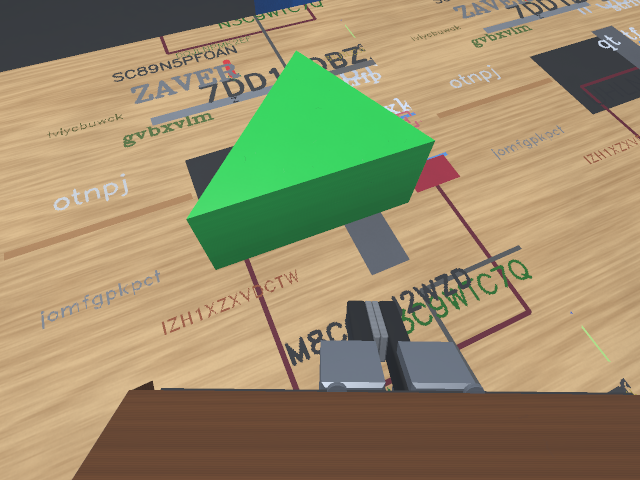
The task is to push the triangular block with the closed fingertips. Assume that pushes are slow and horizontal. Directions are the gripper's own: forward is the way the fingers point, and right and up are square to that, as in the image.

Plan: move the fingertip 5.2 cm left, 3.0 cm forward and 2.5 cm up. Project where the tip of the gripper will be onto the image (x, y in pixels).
(251, 225)

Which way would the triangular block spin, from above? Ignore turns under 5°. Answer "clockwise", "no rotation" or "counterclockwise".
clockwise

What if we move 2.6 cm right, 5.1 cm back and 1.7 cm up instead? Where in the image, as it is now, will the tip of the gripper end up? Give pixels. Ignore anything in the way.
(506, 369)

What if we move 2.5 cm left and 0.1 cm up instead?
(307, 309)
